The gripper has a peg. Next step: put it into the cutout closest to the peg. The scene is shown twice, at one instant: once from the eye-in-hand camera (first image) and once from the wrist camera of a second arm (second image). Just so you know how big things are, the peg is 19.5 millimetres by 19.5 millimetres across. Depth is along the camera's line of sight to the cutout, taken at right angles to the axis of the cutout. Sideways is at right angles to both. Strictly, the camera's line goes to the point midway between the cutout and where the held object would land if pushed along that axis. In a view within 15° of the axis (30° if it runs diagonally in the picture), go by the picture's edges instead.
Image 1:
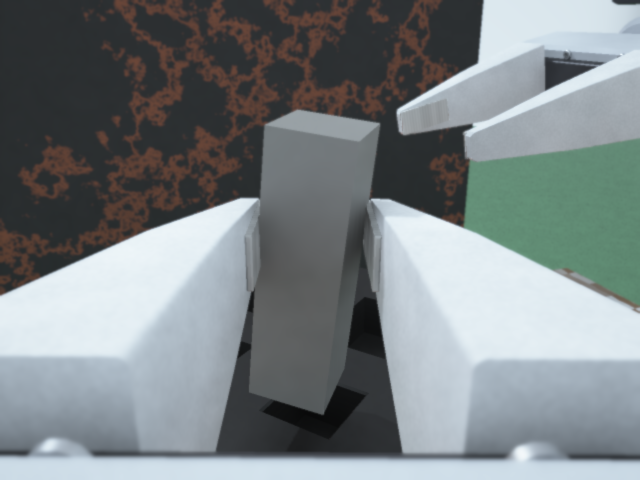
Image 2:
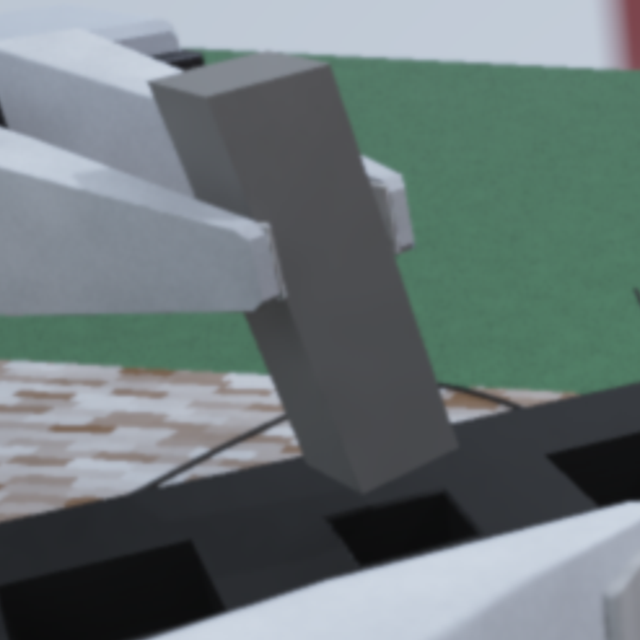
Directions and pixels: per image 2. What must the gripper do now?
Swing the peg's top 7° right, pivoting on its tip. Twist it 14° clockwise, as seen from its top. Move the peg 0.0009 m right and 0.0069 m toward the camera. Then slide it straight in.
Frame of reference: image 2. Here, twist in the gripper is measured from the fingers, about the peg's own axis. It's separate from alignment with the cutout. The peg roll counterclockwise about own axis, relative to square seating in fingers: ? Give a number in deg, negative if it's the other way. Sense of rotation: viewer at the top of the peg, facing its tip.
-18
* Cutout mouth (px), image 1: (315, 401)
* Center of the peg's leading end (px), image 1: (298, 379)
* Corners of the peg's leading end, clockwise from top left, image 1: (277, 349), (344, 368), (323, 414), (248, 392)
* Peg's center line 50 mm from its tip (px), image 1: (317, 199)
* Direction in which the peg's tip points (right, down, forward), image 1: [-0.10, 0.91, 0.41]
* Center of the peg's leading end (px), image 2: (382, 455)
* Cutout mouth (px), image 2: (403, 525)
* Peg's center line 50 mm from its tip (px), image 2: (280, 182)
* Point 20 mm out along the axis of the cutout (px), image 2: (381, 424)
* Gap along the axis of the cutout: 0.0111 m
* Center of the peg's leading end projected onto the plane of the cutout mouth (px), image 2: (394, 509)
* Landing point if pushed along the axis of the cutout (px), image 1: (299, 415)
